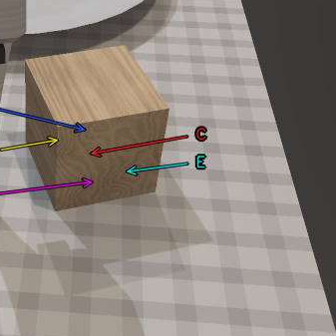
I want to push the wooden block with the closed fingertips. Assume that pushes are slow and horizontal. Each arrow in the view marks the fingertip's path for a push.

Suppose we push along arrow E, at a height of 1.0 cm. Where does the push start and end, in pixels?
From (187, 163) to (127, 171)

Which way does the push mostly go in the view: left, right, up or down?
left

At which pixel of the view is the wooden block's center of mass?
(90, 126)

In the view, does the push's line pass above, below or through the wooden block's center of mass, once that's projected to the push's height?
Below it

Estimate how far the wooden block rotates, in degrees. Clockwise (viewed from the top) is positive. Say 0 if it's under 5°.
17
